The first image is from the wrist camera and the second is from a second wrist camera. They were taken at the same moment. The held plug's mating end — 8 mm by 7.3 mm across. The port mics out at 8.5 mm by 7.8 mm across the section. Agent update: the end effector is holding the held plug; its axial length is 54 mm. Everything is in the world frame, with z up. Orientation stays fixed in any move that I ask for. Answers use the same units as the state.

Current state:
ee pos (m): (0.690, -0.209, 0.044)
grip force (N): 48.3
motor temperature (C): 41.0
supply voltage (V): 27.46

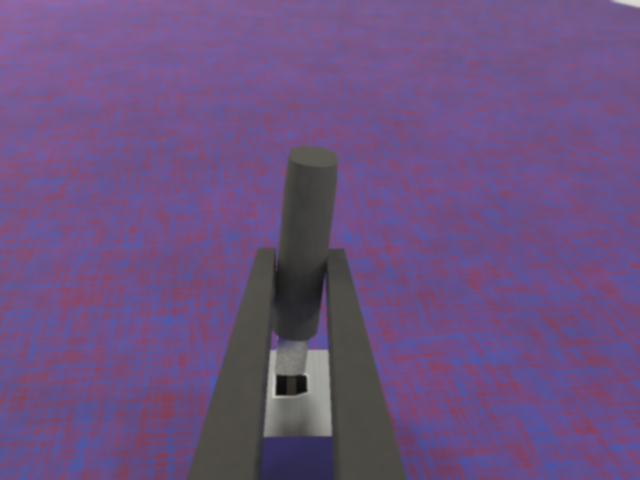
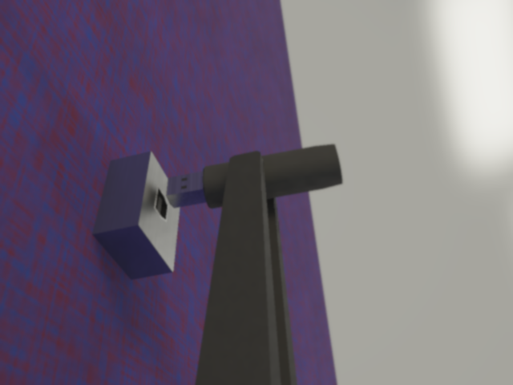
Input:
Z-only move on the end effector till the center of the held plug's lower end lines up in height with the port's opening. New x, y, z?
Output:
(0.690, -0.209, 0.041)
